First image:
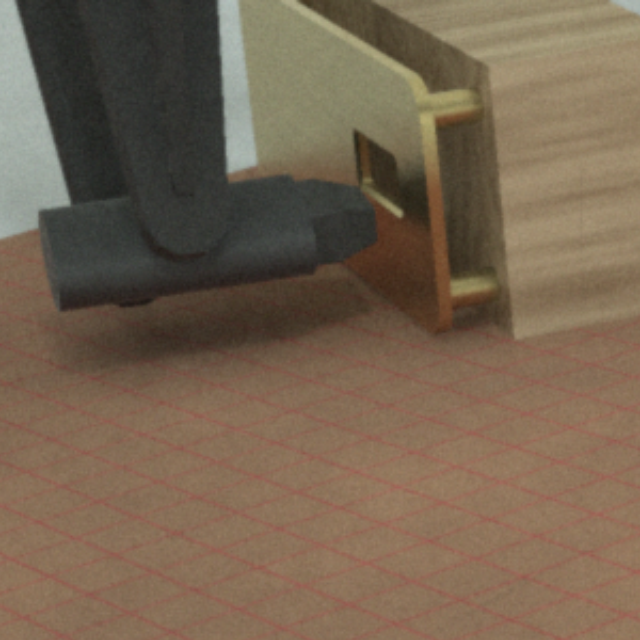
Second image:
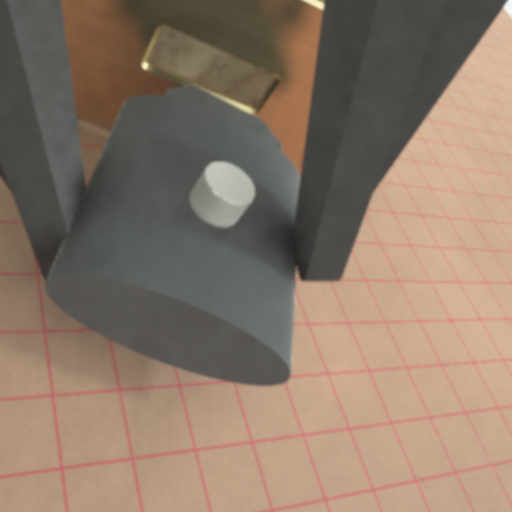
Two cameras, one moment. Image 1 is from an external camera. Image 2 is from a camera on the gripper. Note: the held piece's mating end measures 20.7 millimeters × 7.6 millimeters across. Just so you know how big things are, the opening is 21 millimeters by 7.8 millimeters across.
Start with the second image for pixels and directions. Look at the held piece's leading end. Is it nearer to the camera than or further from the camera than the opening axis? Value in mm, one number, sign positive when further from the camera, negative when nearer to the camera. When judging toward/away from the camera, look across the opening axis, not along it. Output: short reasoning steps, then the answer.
The second image: leading end at (220, 112), opening at (211, 72)
The first image: leading end at (367, 213), opening at (376, 172)
Let g be the gap along the axis, d the offset away from the second image's camera, and s the offset to the right in the second image
s ≈ 2.0 mm
In the second image it looks 6.6 mm out along the axis: 0.55 g + 0.83 d - 0.01 s = 6.6
In the first image it looks 2.2 mm out along the axis: 0.97 g - 0.04 d - 0.25 s = 2.2
Solving: g = 3.0 mm, d = 6.0 mm
Answer: 6.0

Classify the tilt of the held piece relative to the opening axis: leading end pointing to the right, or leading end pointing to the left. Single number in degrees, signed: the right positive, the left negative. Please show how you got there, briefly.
Leading end at (220, 112)
30 mm back along its center line: (193, 236)
If it were straight, that would be at (214, 246)
The difference has a component of 21.7 px to the left
At about 7.33 px/mm, that's 21.7 / 7.33 = 3.0 mm
Its tail end leans asin(3.0 / 30) = 6° that way, so its leading end points to the right
Answer: 6

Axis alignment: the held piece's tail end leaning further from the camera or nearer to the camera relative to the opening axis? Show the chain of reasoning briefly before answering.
Leading end at (220, 112)
30 mm back along its center line: (193, 236)
If it were straight, that would be at (214, 246)
The difference has a component of 7.8 px nearer to the camera
At about 4.79 px/mm, that's 7.8 / 4.79 = 1.6 mm
Its tail end leans asin(1.6 / 30) = 3° that way, so its leading end points further from the camera
Answer: nearer

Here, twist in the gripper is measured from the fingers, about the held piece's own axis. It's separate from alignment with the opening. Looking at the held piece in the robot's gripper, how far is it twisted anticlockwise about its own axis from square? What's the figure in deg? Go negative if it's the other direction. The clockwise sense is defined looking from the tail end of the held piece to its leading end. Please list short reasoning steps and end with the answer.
Across its leading end, its midline runs from (185, 95) to (255, 130)
Square in the fingers, that would run from (181, 109) to (260, 116)
So it's rolled about 25° clockwise
Answer: -25

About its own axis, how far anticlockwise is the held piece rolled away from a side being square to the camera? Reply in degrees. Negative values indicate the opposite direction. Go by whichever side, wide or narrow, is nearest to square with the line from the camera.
-16

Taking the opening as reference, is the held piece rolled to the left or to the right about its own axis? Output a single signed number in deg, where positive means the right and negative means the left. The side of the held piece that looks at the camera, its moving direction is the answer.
0

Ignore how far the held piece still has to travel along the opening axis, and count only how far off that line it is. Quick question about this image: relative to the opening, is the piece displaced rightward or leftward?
It's displaced rightward.

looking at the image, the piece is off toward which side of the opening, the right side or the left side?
the right side
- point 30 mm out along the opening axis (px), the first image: (175, 209)
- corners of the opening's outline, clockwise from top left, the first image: (353, 131), (395, 160), (400, 214), (359, 183)
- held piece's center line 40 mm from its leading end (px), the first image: (91, 254)
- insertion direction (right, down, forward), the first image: [0.97, -0.20, 0.15]
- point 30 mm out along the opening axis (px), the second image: (202, 199)
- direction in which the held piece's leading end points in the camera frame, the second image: [0.16, -0.70, 0.70]
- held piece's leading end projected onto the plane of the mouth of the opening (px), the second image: (221, 101)
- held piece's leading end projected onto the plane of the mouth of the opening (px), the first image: (388, 209)
